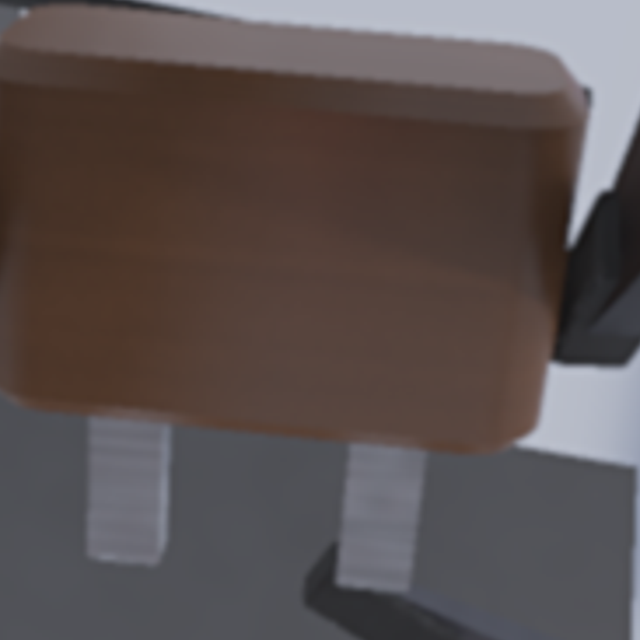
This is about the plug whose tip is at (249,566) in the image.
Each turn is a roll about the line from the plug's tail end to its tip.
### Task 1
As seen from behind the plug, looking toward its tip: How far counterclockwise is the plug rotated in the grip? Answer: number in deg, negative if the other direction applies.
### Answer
-4.6
